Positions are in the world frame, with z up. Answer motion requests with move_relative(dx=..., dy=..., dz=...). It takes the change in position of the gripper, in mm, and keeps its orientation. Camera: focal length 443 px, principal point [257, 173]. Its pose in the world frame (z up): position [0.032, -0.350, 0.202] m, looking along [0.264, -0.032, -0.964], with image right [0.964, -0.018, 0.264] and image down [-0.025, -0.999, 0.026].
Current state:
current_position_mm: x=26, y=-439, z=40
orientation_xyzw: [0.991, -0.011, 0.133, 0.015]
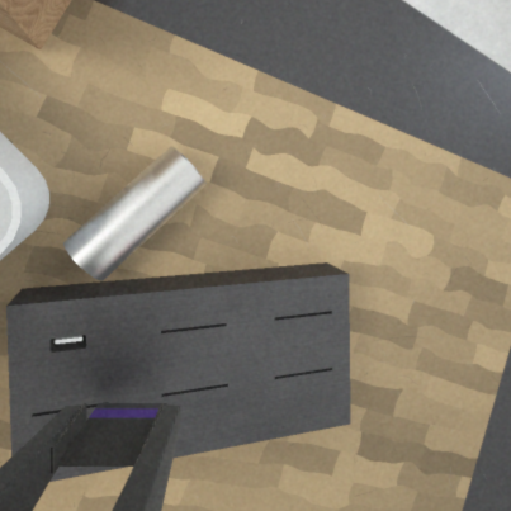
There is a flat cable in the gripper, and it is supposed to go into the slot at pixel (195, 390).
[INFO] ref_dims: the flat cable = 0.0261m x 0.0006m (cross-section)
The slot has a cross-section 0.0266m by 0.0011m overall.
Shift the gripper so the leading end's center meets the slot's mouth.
move_relative(dx=25, dy=-2, dz=-6)
